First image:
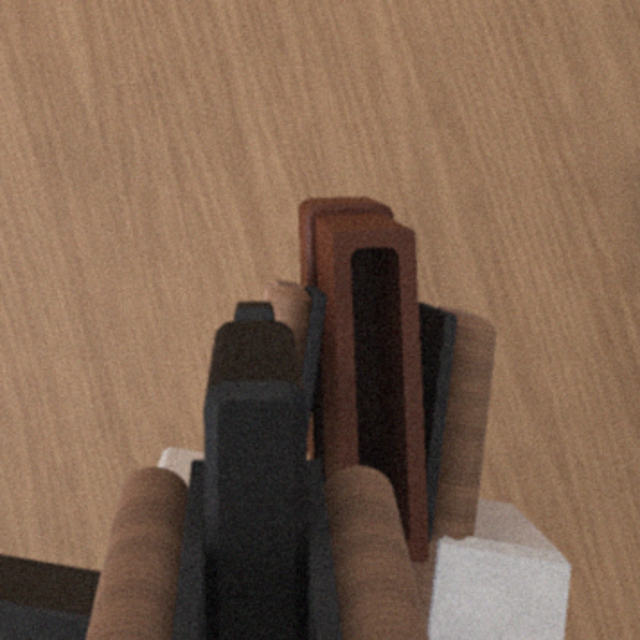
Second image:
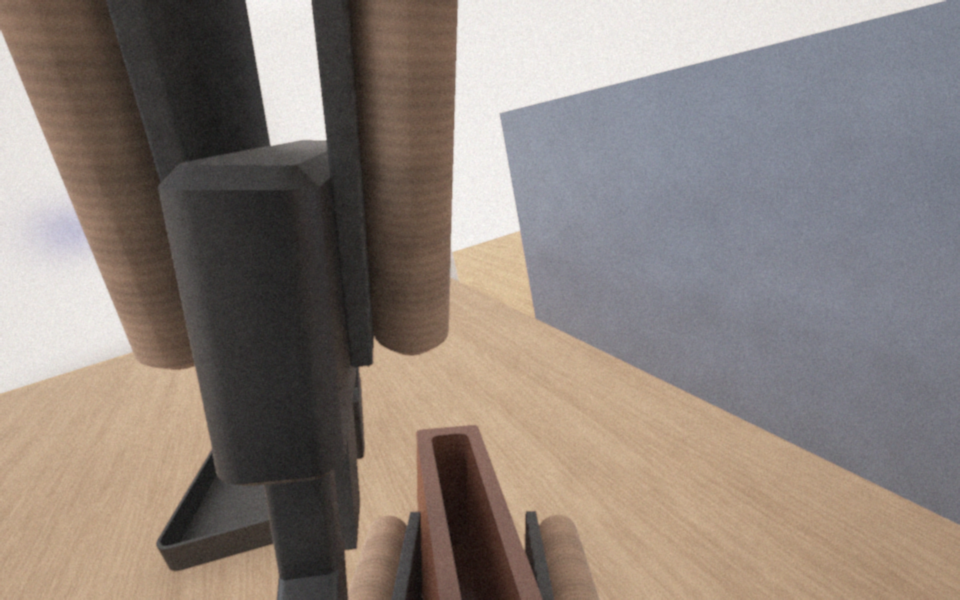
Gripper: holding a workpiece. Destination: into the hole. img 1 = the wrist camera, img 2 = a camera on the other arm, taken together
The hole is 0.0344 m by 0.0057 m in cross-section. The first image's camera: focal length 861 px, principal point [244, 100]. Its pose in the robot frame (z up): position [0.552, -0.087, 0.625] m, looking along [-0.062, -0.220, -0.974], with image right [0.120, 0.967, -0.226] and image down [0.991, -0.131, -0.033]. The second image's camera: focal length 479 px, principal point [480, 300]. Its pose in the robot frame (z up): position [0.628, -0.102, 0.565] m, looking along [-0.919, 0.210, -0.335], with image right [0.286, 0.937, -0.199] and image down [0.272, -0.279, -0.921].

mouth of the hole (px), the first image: [380, 395]
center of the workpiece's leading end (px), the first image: [255, 430]
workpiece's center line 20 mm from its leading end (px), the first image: [256, 516]
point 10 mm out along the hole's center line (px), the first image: [395, 422]
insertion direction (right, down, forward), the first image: [0.00, 0.05, 1.00]
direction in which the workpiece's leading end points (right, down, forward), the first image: [0.01, -0.01, 1.00]
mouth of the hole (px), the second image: [468, 512]
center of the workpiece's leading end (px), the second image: [339, 530]
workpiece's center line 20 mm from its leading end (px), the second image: [322, 364]
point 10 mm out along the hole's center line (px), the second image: [470, 440]
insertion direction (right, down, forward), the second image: [-0.02, 0.96, 0.29]
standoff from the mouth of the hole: 2 mm
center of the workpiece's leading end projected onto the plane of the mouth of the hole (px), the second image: [340, 547]
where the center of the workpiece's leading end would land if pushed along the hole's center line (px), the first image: [255, 424]

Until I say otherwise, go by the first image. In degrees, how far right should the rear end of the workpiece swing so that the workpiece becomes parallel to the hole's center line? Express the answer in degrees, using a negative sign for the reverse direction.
2

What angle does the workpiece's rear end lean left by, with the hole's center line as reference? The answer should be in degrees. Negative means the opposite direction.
2

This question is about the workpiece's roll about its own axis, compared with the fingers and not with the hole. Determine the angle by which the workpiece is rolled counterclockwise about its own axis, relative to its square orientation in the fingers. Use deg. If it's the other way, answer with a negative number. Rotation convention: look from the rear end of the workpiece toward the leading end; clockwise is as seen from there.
0

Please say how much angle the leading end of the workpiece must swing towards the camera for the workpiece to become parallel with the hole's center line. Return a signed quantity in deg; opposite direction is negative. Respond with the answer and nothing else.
-3

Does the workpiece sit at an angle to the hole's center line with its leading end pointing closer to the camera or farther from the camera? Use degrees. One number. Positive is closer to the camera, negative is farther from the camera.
3

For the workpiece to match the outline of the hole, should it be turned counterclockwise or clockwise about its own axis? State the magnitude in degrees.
1° counterclockwise
